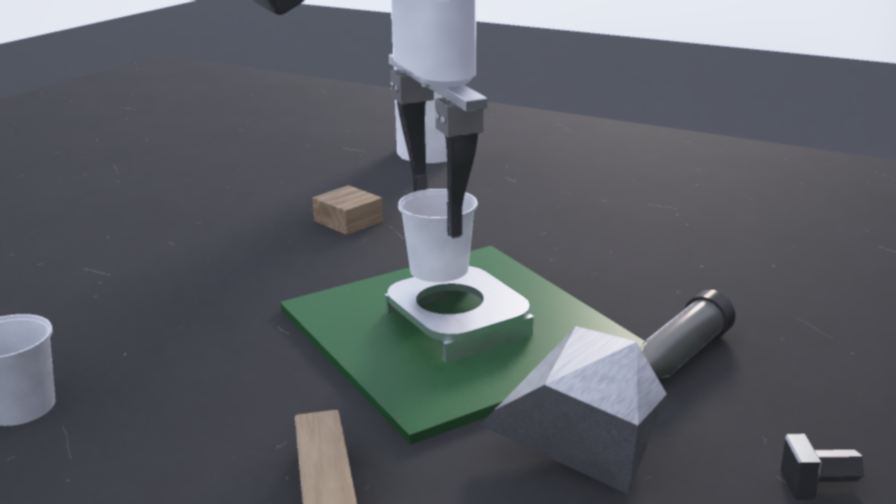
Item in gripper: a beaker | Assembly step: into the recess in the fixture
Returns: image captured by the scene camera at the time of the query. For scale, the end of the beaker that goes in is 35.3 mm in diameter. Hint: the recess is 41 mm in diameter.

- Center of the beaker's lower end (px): (439, 269)
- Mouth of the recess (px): (449, 298)
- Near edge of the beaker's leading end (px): (439, 282)
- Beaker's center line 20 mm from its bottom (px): (438, 239)
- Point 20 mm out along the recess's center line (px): (449, 268)
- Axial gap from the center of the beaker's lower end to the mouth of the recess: 11.4 mm
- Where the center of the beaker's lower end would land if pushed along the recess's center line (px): (439, 286)
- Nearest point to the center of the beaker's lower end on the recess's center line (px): (449, 281)
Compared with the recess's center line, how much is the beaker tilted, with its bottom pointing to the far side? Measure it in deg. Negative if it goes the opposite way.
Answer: 0
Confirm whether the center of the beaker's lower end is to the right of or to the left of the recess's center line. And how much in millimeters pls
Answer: Left, 6.0 mm
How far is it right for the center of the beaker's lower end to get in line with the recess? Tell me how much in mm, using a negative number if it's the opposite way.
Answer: 6.0
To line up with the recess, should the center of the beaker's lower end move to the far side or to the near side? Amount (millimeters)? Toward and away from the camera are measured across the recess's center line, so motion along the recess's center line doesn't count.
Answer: Near side, 16.2 mm
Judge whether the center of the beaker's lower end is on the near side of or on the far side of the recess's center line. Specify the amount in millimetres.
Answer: Far side, 16.2 mm
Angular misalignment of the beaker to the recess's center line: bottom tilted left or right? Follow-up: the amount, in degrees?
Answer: 0°
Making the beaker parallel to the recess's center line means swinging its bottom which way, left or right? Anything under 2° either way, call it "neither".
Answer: neither
